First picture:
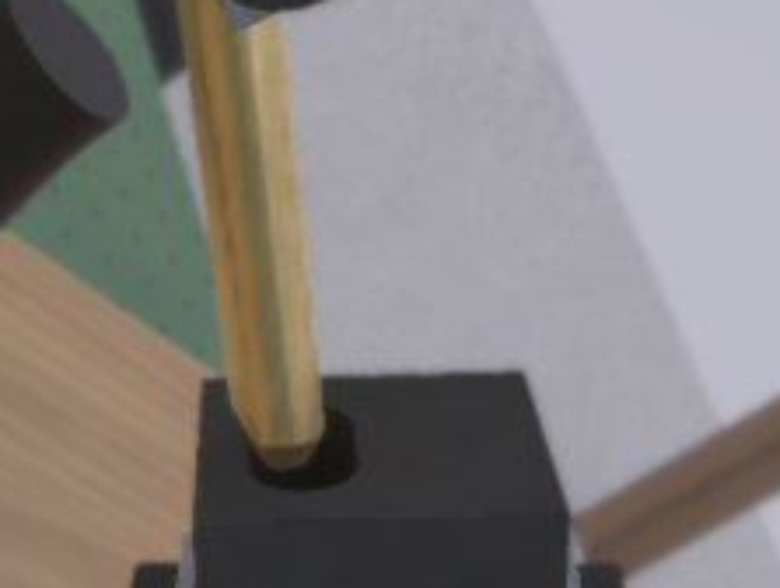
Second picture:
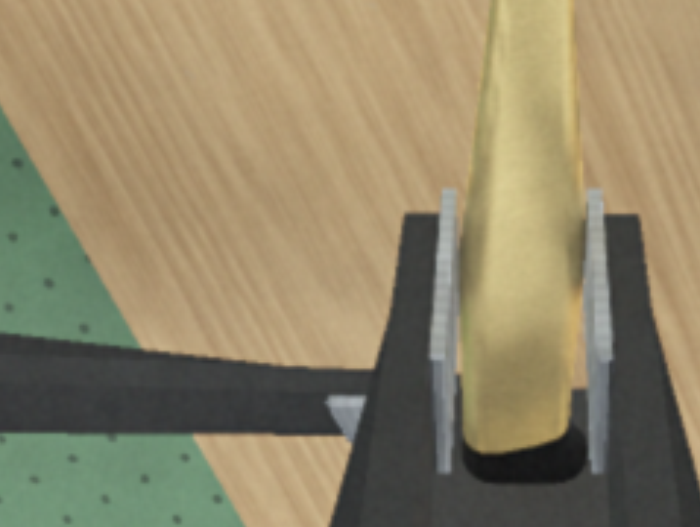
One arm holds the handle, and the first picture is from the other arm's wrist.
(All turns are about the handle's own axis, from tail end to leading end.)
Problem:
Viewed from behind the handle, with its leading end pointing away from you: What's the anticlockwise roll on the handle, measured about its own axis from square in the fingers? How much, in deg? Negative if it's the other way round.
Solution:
13
